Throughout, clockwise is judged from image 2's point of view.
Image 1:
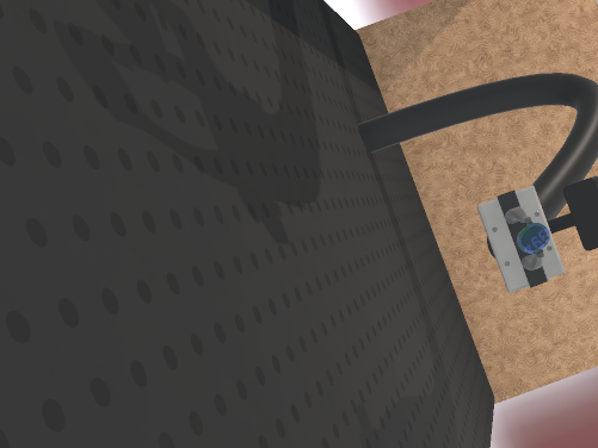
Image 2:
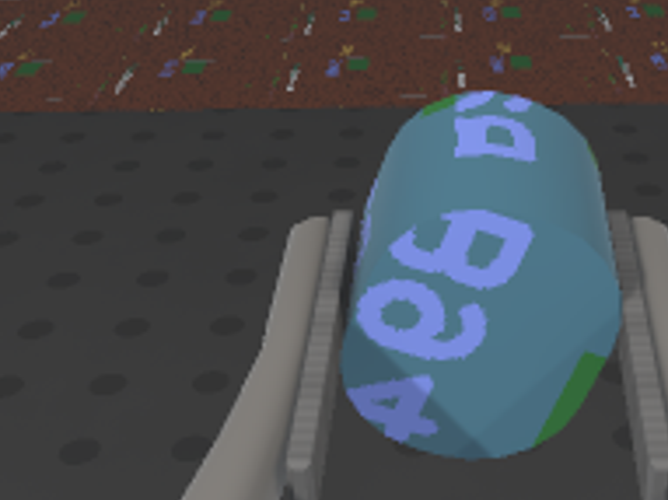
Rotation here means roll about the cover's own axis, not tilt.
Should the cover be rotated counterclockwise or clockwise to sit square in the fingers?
Counterclockwise
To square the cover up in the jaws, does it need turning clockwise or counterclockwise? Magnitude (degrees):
Counterclockwise, 21 deg
